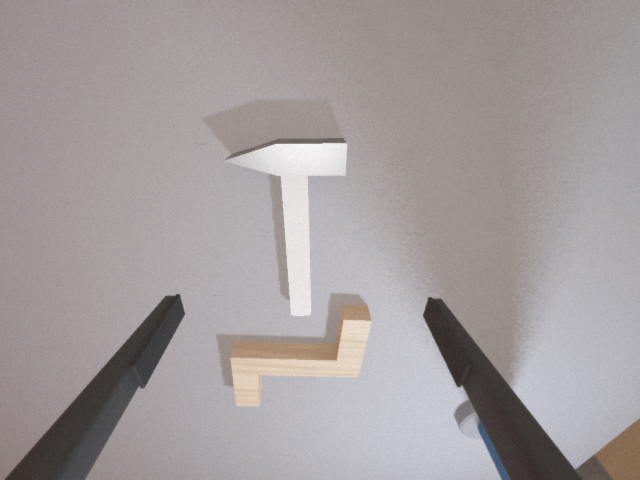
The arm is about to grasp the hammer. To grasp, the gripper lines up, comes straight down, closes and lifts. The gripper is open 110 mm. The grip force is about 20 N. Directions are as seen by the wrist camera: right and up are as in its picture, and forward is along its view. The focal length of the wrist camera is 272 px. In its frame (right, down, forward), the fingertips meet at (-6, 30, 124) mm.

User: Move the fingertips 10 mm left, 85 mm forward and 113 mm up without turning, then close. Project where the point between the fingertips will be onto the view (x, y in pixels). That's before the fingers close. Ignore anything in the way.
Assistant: (298, 131)

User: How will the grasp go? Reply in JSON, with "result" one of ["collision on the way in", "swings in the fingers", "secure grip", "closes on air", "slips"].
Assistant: {"result": "slips"}
